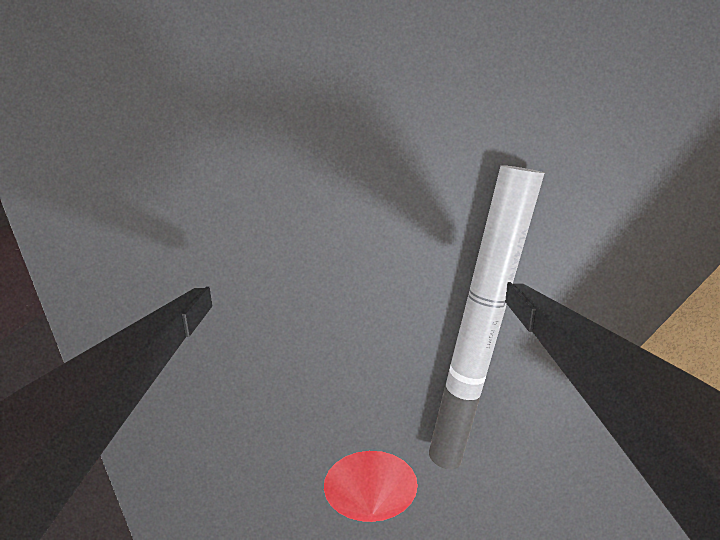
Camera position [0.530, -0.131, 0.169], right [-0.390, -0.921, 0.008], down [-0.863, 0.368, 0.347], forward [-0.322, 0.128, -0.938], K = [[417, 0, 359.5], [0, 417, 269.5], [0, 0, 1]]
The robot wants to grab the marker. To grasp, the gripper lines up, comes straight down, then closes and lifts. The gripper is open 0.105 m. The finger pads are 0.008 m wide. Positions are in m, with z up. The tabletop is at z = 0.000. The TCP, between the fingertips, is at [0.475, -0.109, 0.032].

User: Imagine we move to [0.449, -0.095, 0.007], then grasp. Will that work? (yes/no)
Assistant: no
